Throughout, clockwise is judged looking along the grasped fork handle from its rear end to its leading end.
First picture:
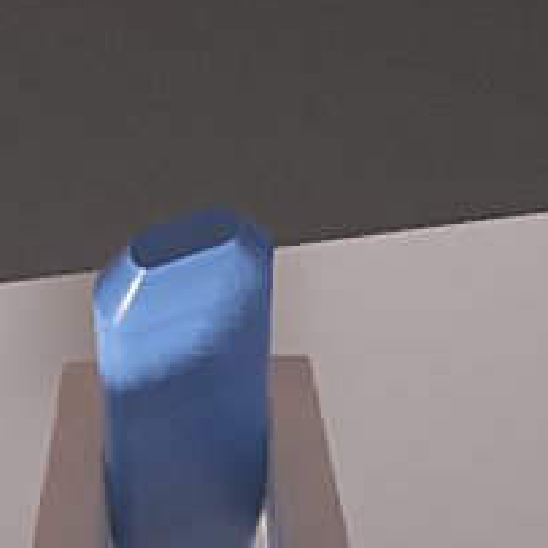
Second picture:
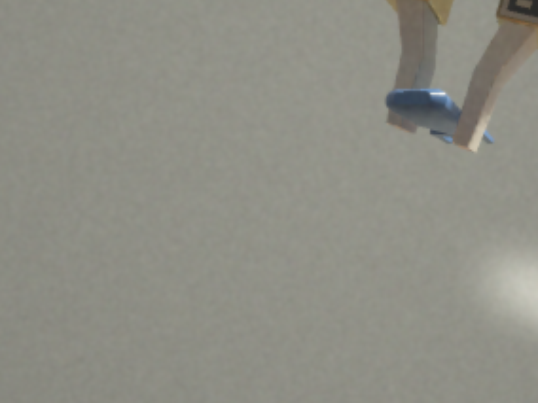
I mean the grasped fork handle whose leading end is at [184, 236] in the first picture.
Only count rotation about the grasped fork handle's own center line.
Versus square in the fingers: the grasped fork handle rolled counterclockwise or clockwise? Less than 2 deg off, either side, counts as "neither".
Clockwise
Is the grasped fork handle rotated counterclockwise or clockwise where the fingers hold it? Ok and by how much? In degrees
Clockwise, 17 deg
